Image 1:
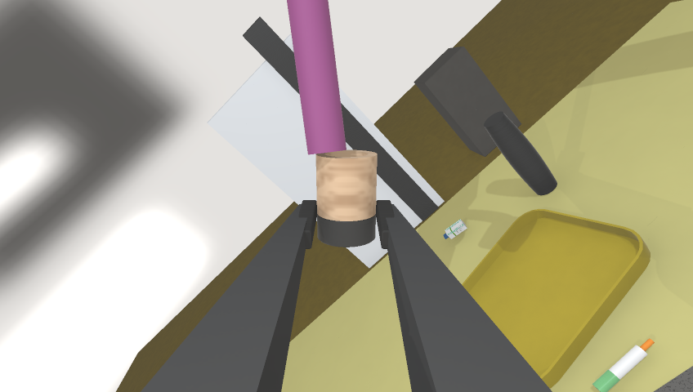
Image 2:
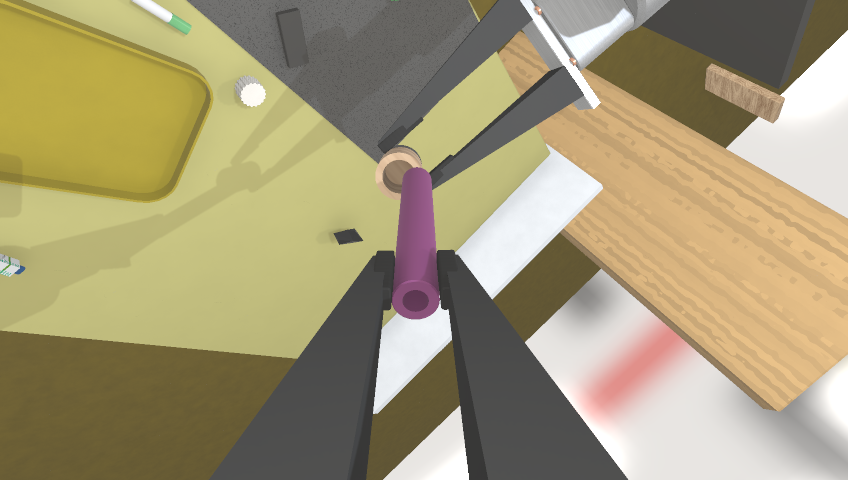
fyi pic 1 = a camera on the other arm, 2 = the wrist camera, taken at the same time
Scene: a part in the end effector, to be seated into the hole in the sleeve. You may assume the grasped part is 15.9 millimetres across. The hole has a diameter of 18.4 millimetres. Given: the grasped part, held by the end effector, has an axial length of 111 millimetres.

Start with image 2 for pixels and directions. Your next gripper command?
Tilt the part's tail end 10 degrees toward the top of the picture, pivoting on its tip. Move the part 0.0096 m left and 0.0022 m toward the top of the picture. Then push it straight in.
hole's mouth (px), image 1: (346,153)
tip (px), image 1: (327,152)
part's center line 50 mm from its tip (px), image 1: (310,24)
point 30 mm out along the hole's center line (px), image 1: (346,79)
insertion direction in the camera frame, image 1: [0.00, 0.97, 0.25]
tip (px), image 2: (416,181)
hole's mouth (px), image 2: (399,176)
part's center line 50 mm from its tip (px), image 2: (416,220)
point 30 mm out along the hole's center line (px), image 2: (397,187)
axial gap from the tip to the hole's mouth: 0.0015 m
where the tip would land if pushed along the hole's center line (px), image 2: (416,180)
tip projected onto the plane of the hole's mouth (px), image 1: (327,155)
